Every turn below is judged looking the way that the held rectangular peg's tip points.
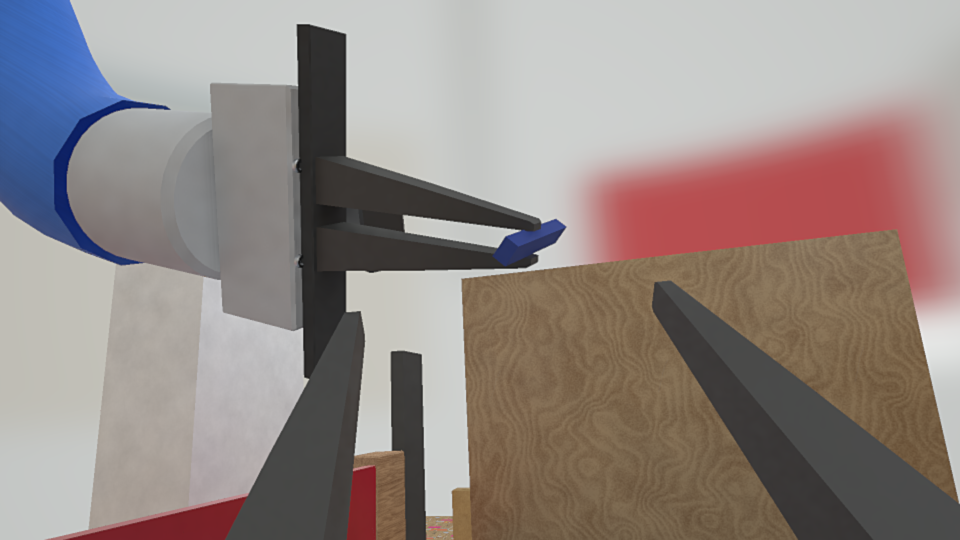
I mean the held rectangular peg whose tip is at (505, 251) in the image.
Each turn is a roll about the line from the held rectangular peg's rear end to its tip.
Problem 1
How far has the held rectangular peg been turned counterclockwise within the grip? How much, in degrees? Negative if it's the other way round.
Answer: 30

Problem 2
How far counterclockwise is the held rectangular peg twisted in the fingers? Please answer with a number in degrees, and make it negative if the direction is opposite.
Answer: 30
